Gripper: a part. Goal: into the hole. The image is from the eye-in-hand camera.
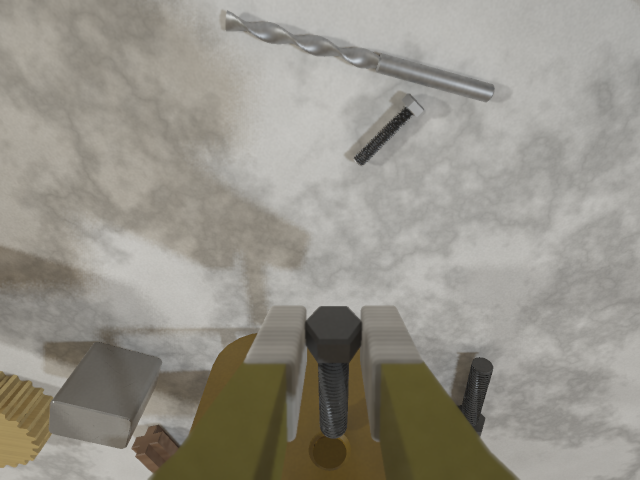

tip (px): [333, 426]
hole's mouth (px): [329, 448]
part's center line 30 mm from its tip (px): [333, 351]
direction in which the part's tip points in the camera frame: [0.00, 0.86, 0.51]
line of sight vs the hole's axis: 30°
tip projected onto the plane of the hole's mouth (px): [333, 429]
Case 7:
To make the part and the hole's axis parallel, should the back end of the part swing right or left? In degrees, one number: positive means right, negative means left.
0
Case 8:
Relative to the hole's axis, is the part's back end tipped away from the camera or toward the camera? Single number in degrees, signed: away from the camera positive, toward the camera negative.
0
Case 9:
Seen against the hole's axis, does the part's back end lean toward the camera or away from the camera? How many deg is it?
0°
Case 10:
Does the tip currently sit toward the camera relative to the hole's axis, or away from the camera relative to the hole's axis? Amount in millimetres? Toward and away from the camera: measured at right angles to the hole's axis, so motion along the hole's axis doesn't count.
away, 5.6 mm
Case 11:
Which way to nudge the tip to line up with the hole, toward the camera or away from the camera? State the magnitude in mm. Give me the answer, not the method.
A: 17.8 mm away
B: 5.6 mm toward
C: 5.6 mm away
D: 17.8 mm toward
B
